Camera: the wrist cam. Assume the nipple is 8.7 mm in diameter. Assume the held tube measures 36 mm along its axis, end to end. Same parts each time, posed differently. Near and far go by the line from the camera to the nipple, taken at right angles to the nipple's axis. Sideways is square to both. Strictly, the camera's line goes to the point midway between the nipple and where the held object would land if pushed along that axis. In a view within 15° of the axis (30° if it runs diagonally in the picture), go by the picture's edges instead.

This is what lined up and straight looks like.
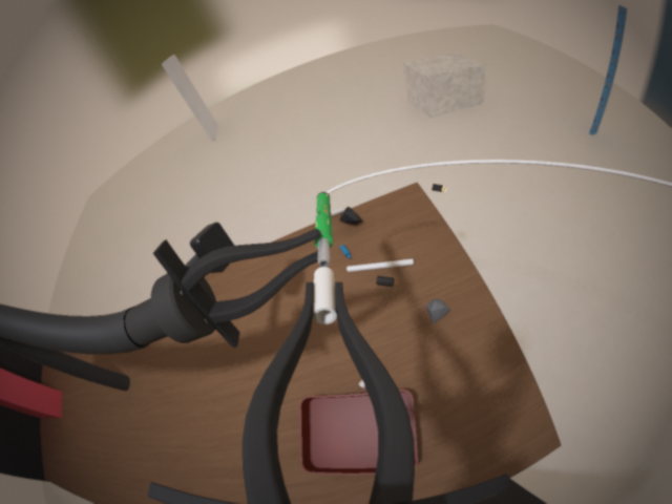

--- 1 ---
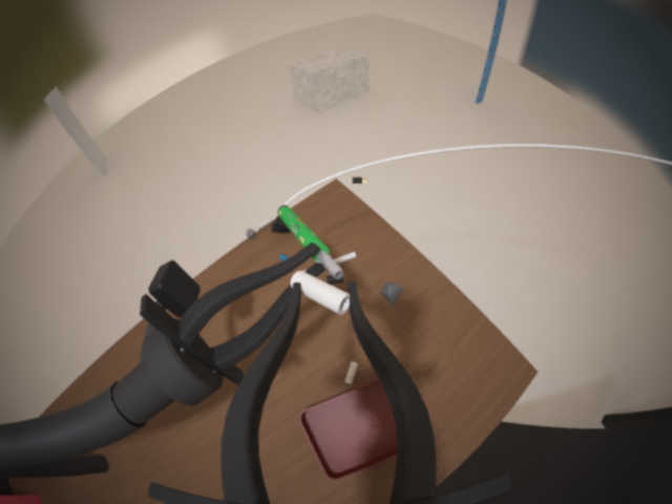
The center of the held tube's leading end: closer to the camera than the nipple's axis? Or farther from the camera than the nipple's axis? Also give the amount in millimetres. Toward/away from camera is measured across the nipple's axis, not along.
Closer, 20.4 mm
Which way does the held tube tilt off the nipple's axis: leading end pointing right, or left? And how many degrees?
Left, 22.3 degrees
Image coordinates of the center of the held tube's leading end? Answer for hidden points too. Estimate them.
[297, 279]
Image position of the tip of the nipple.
[338, 275]
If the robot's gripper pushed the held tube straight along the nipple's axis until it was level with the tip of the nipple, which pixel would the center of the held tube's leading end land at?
[296, 277]

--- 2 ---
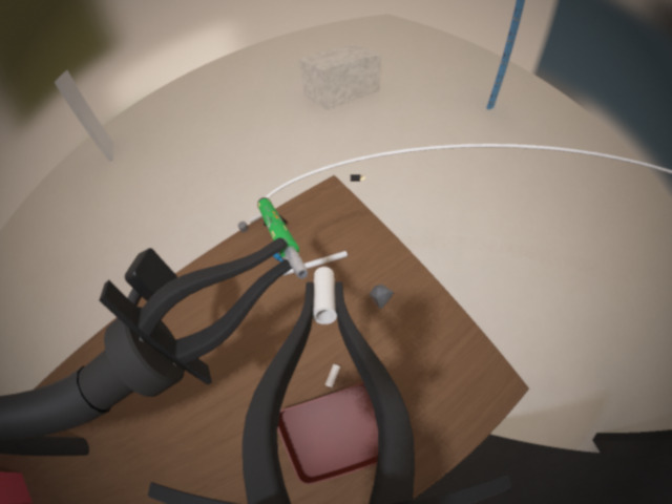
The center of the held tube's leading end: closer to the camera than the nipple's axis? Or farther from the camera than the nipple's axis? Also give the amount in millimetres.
Farther, 6.9 mm
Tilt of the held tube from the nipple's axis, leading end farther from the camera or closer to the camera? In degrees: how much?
Farther, 9.6 degrees
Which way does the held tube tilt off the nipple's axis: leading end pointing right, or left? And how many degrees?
Right, 19.5 degrees
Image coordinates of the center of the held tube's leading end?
[324, 274]
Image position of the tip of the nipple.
[302, 274]
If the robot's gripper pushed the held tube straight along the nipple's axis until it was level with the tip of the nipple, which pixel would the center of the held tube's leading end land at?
[322, 271]

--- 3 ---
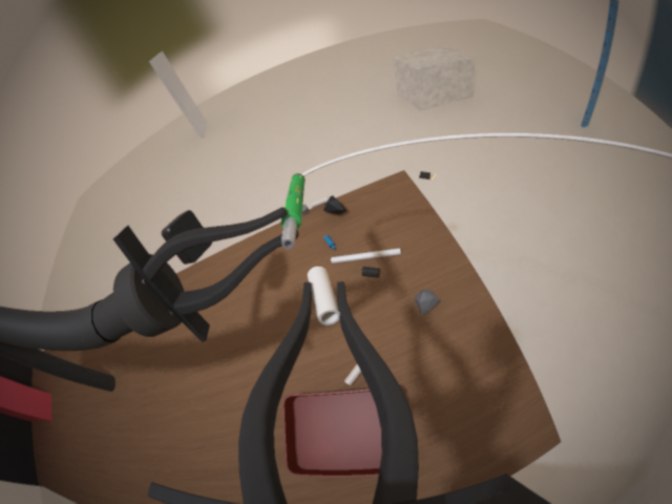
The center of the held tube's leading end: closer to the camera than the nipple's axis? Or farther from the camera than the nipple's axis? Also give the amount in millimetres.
Farther, 20.0 mm
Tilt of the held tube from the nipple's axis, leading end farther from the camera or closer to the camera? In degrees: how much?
Closer, 2.5 degrees
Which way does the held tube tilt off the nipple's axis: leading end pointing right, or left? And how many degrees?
Left, 9.0 degrees
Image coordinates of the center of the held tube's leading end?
[317, 274]
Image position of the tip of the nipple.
[287, 244]
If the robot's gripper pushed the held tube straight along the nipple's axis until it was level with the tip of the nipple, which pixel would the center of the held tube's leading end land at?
[317, 273]

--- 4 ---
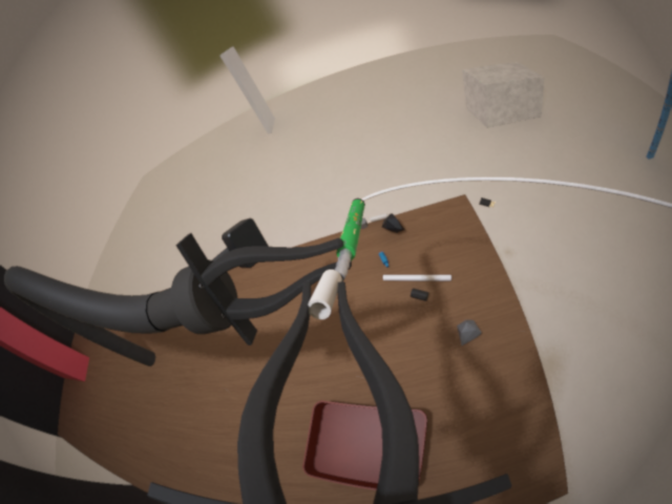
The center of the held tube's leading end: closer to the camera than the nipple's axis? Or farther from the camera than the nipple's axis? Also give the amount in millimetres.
Farther, 1.4 mm
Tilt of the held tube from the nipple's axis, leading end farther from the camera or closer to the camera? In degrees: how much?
Farther, 9.7 degrees
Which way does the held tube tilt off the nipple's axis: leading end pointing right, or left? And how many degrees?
Right, 3.0 degrees
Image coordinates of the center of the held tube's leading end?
[332, 278]
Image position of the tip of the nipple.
[339, 277]
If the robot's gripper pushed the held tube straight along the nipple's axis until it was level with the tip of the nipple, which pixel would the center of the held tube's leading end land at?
[332, 277]

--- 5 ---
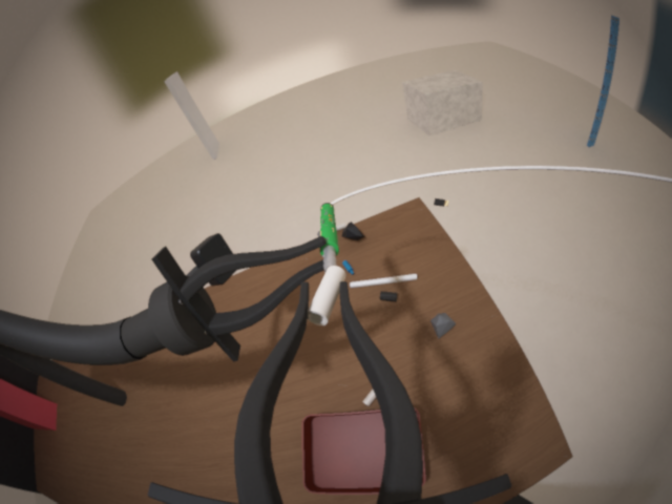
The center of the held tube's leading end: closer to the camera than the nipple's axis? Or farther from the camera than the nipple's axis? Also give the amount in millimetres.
Closer, 0.7 mm
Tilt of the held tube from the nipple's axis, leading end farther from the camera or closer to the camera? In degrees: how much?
Closer, 11.8 degrees
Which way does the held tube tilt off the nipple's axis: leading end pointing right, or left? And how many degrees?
Right, 20.2 degrees
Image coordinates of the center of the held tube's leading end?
[336, 273]
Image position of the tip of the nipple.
[330, 271]
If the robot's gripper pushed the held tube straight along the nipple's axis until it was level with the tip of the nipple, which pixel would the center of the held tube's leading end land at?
[336, 269]

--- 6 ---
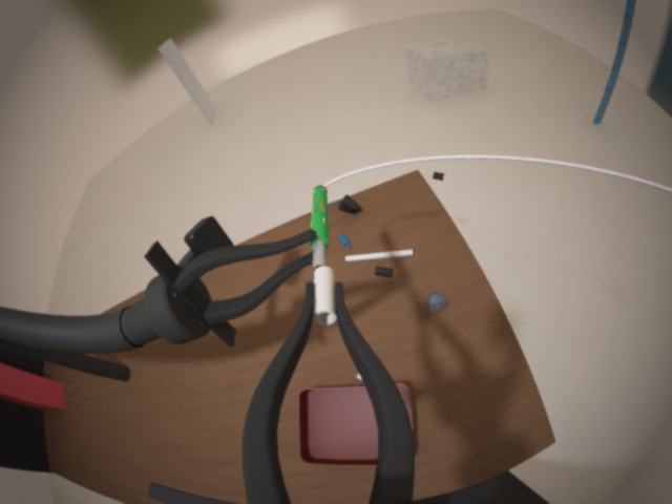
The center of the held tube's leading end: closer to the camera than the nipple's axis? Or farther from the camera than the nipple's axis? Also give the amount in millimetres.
Farther, 0.3 mm
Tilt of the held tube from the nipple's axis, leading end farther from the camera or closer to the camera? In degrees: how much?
Closer, 0.1 degrees
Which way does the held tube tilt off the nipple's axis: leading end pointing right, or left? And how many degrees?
Right, 0.1 degrees
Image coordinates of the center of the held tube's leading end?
[324, 273]
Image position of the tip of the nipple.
[319, 268]
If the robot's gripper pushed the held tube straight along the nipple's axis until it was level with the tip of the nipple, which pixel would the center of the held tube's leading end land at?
[324, 269]

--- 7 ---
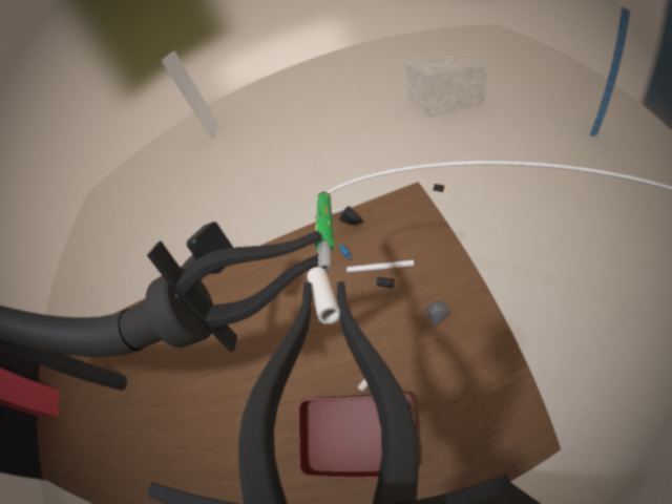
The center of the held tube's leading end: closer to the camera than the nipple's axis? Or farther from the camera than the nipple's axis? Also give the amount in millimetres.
Farther, 2.1 mm
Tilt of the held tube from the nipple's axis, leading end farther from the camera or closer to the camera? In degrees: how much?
Farther, 0.8 degrees
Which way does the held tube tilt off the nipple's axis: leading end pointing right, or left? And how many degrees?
Left, 11.2 degrees
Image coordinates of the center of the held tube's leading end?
[317, 275]
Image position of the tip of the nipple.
[324, 268]
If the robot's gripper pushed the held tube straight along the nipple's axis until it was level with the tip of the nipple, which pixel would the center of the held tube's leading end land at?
[317, 271]
